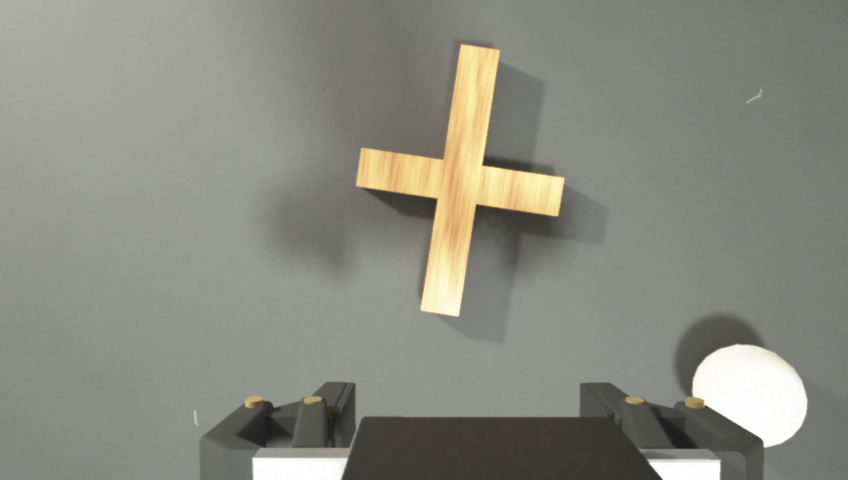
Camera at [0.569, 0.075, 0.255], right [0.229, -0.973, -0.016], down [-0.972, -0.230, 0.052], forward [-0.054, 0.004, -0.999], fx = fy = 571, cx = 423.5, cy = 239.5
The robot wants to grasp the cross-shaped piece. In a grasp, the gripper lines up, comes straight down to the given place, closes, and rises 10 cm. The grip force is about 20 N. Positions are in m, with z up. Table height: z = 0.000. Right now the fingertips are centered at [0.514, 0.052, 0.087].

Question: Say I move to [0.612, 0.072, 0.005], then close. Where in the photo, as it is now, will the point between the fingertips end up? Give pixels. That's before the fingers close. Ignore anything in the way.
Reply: [464, 116]

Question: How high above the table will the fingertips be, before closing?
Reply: 0.005 m

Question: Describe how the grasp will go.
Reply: It's held firmly, and lifts cleanly.

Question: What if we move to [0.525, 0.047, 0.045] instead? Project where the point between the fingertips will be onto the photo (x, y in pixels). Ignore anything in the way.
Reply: [480, 341]

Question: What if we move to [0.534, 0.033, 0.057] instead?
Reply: [528, 334]
